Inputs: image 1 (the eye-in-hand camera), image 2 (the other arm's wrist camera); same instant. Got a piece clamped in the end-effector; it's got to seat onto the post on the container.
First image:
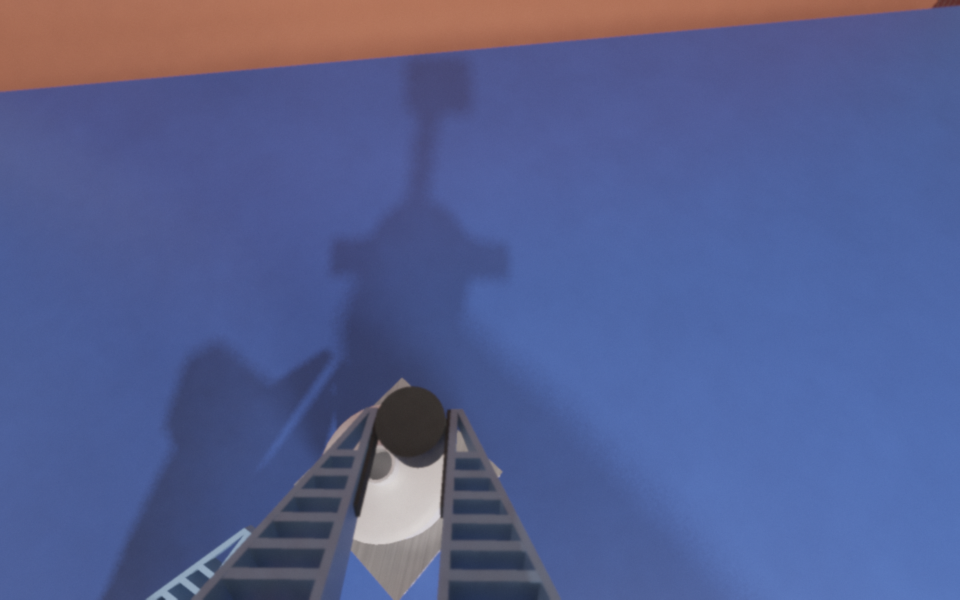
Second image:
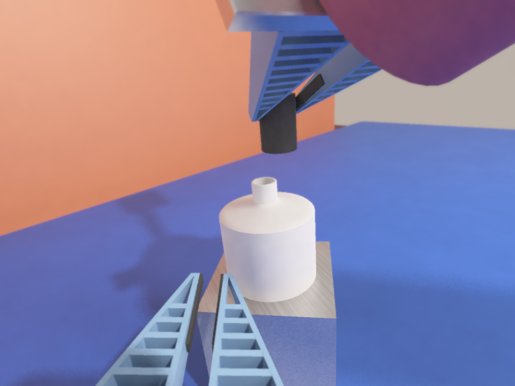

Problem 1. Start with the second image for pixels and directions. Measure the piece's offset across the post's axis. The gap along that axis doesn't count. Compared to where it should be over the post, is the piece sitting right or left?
right
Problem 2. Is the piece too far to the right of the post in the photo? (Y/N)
Y
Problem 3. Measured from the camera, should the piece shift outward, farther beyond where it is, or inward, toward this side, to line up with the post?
Inward
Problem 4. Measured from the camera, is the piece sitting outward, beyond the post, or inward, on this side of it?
Outward
